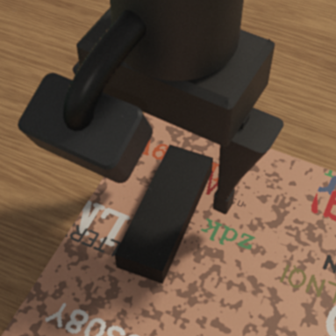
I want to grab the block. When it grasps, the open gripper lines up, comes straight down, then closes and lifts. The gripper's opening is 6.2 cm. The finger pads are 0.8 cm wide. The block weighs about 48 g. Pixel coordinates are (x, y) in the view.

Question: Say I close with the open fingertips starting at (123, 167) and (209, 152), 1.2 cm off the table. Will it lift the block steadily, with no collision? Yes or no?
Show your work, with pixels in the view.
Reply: Way in: clear.
The fingers overlap it by 0.5 cm from their tips.
They only catch its edge, so the first finger pushes it aside.
Answer: No
